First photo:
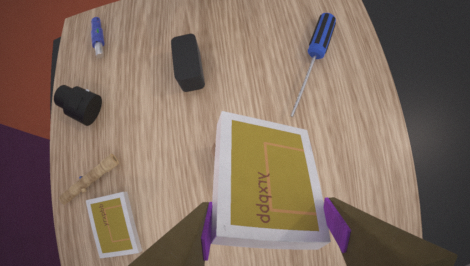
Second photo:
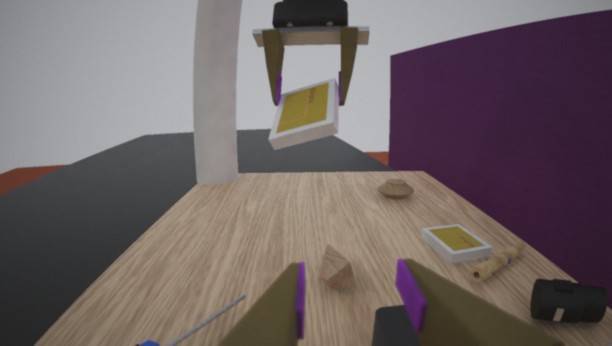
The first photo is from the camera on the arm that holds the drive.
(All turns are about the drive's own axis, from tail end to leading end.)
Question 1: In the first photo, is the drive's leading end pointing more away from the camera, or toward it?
away
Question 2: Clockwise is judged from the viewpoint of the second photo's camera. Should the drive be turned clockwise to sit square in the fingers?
yes
